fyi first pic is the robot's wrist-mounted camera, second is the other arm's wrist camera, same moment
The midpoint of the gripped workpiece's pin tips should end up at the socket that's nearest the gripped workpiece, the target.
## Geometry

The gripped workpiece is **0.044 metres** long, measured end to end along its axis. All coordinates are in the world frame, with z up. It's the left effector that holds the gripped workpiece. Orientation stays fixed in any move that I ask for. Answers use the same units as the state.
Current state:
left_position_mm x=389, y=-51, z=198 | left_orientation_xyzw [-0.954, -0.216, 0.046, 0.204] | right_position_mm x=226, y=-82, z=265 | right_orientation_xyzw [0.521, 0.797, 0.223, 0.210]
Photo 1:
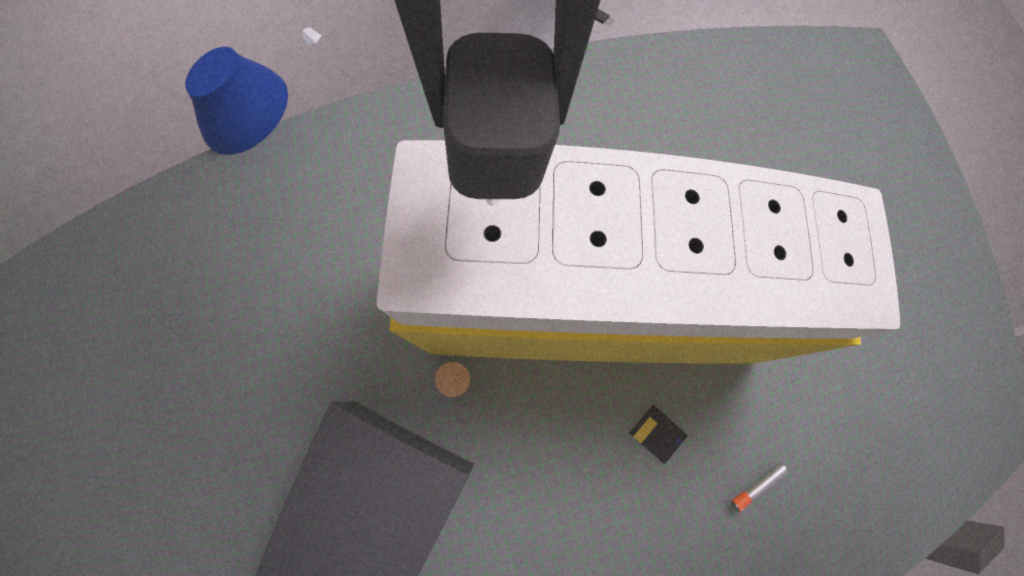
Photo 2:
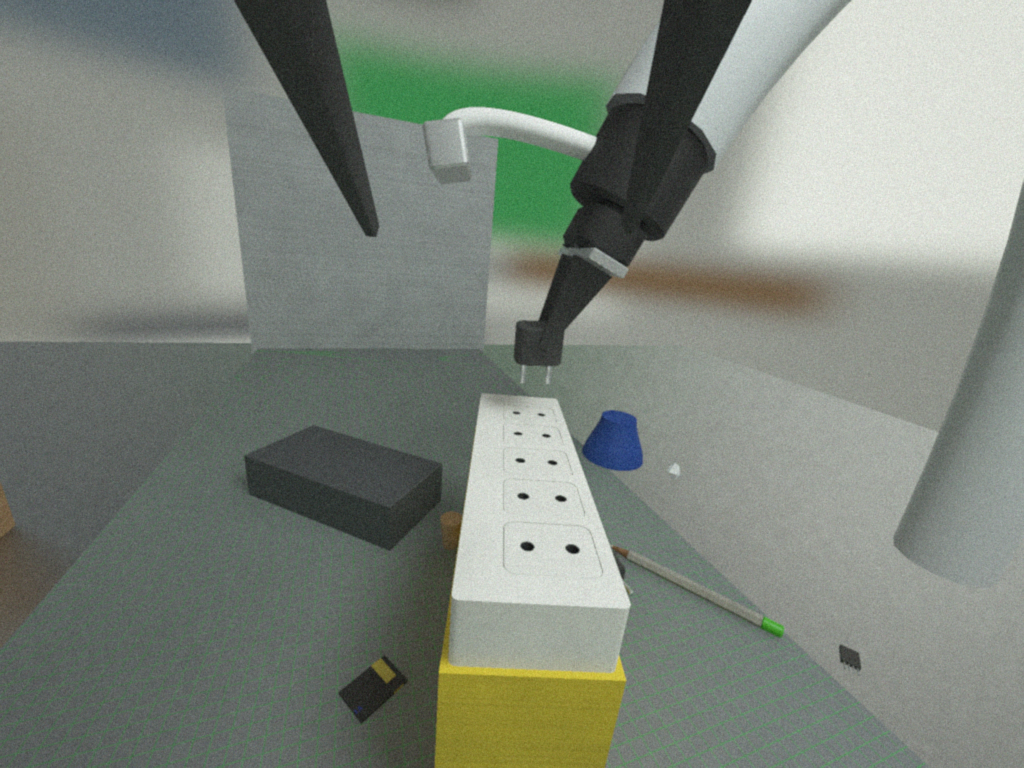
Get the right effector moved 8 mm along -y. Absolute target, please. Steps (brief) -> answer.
Now at x=226, y=-82, z=265
Move by x=0, y=-8, z=0
x: 226 + 0 = 226
y: -82 - 8 = -90
z: 265 + 0 = 265
Answer: x=226, y=-90, z=265
